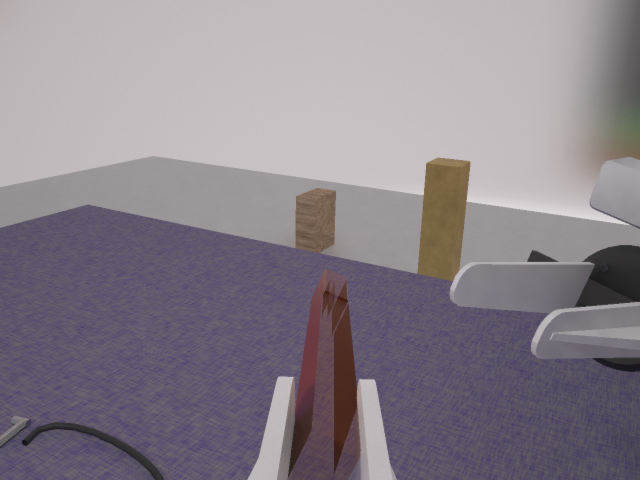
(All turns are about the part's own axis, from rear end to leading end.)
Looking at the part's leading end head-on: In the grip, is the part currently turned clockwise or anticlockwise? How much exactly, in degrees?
22° anticlockwise
